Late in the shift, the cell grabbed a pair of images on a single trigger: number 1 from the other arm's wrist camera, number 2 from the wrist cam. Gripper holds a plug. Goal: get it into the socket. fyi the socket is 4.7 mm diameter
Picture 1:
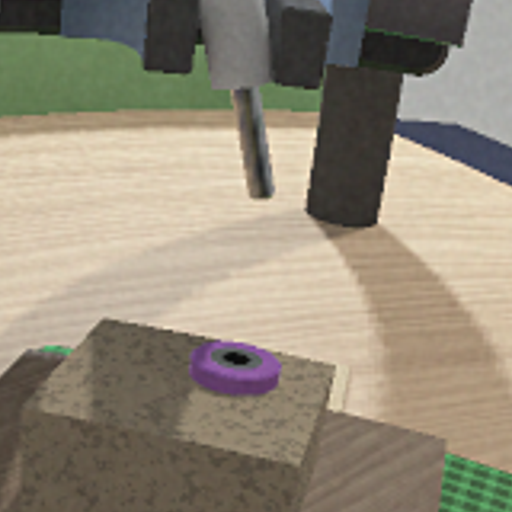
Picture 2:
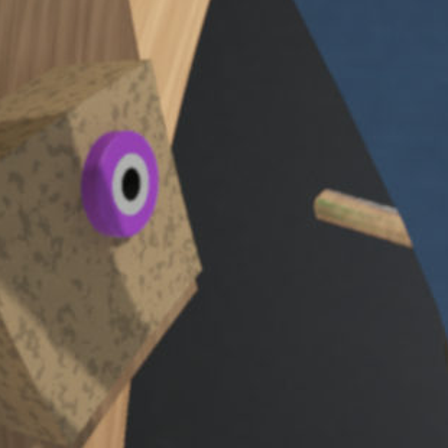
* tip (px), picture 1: (262, 197)
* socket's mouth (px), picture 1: (236, 358)
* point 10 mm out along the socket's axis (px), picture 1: (244, 302)
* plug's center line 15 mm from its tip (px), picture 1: (247, 102)
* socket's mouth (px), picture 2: (130, 184)
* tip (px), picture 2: (320, 203)
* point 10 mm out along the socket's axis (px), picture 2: (190, 186)
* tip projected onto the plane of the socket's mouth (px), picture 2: (137, 194)
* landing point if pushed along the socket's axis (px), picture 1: (237, 364)
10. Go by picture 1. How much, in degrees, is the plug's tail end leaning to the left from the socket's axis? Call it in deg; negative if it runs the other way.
16
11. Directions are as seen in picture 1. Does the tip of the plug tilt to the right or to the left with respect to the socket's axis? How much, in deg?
16 degrees right
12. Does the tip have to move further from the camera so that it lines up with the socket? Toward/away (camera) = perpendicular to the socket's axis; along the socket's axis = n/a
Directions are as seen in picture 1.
yes
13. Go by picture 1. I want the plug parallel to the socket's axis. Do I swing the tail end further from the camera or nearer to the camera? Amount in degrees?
2 degrees further
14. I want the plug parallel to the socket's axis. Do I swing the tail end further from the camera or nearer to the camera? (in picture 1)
further
